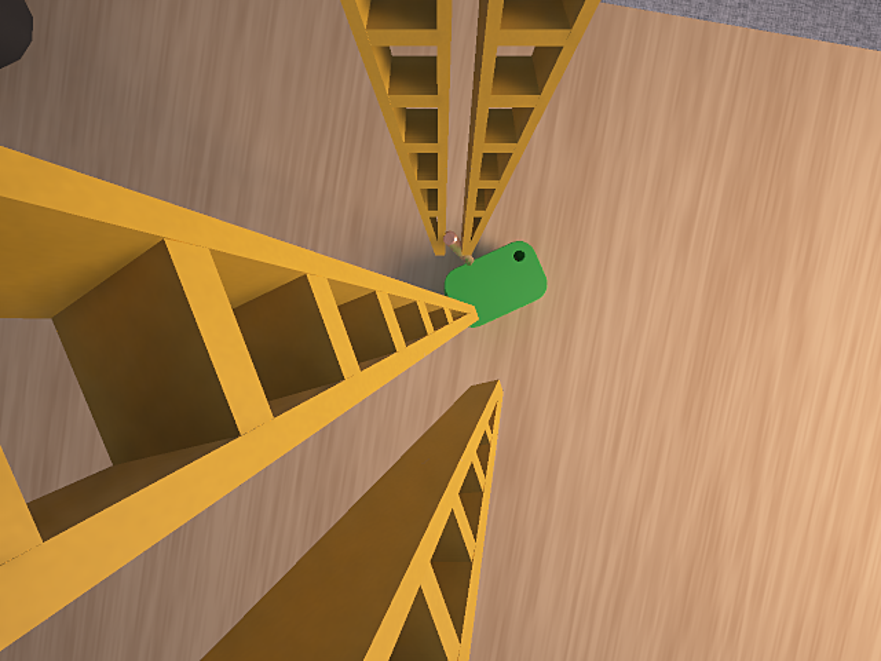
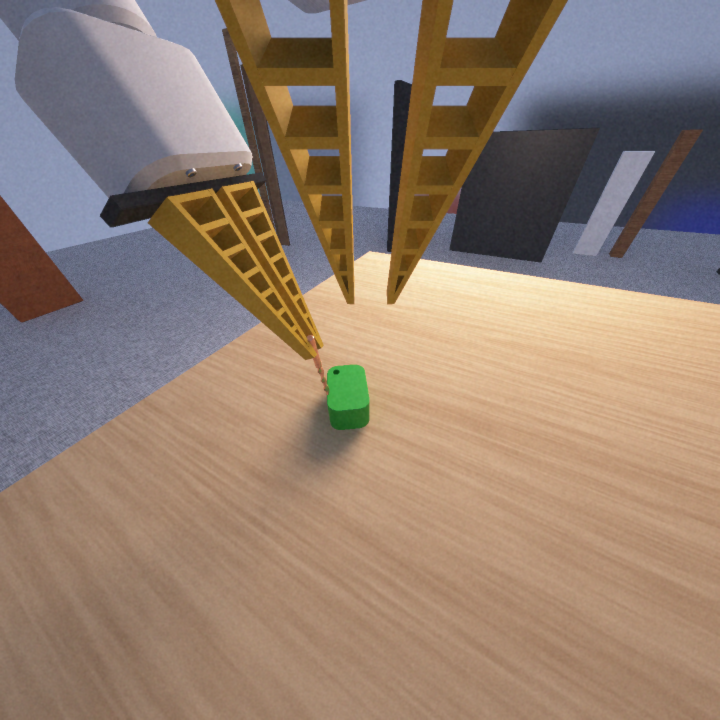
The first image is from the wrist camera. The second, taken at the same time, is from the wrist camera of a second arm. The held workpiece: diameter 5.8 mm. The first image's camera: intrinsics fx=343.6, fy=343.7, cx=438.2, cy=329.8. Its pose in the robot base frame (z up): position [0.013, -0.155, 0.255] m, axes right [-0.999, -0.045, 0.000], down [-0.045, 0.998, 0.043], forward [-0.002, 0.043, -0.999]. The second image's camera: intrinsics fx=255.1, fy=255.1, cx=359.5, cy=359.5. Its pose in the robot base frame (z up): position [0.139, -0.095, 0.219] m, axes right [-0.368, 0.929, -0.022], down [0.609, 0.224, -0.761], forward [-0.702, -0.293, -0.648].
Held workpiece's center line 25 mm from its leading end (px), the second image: (322, 378)

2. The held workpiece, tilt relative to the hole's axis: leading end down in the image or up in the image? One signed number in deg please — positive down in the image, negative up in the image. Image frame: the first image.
-1
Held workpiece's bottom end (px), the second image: (327, 392)
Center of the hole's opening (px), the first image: (519, 255)
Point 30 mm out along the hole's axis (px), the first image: (531, 246)
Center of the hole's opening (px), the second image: (336, 372)

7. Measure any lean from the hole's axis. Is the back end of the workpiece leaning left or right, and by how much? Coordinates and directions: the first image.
Left, 11°
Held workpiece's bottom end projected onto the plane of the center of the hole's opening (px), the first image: (470, 262)
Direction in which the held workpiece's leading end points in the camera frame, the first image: [0.20, -0.06, 0.98]
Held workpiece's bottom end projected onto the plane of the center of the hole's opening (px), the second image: (327, 393)

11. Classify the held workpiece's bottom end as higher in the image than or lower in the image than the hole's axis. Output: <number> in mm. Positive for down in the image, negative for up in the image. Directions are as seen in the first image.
4.4

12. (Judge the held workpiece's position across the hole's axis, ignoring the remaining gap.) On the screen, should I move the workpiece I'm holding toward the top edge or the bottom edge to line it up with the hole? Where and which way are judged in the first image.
top
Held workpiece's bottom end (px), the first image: (470, 262)
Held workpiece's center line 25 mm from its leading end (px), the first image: (465, 256)
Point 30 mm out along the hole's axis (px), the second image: (333, 350)
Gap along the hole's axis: 1.7 mm

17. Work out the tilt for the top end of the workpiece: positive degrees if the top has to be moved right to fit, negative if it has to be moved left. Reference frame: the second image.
+4°

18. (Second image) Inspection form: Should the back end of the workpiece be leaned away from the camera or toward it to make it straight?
The back end should be leaned 11° away from the camera.
